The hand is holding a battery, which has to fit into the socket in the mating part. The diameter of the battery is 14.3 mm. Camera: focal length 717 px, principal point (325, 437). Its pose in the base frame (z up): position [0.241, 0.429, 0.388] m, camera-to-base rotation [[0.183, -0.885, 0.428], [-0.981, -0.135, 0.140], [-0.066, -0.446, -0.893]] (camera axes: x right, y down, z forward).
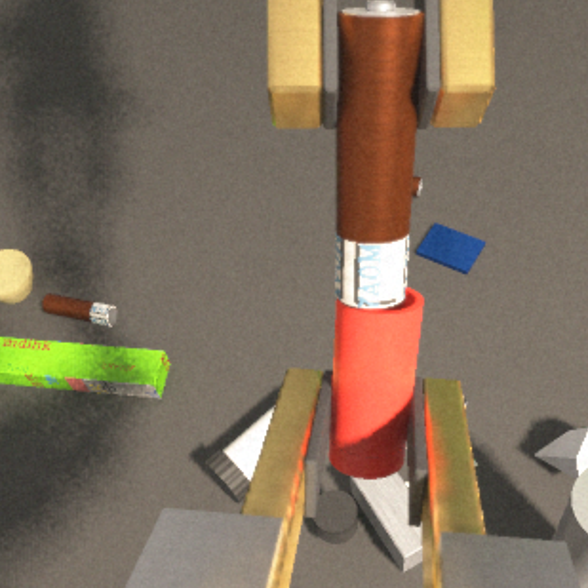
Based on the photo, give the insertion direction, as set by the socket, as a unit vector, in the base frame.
[-0.52, 0.00, -0.85]
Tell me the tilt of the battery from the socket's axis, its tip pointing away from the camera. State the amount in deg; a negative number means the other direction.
3
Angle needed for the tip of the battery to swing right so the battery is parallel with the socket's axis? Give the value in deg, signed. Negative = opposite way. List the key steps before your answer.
Tip at (370, 294)
50 mm back along its center line: (380, 10)
If it were straight, that would be at (391, 9)
The difference has a component of 11.2 px left
At about 6.06 px/mm, that's 11.2 / 6.06 = 1.8 mm
Its rear end leans asin(1.8 / 50) = 2° that way, so its tip points right
=> -2
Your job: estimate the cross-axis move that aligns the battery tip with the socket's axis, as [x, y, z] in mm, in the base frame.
[3.2, -1.7, -2.0]
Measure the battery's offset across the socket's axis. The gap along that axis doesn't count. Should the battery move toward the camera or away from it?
away
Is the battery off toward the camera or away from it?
toward
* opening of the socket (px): (379, 297)
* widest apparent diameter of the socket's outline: 72 px
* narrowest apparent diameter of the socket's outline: 26 px
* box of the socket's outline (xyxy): [344, 284, 415, 311]
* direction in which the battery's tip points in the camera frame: [0.00, 0.81, 0.58]
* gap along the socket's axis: 1.7 mm
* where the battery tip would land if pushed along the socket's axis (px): (369, 302)
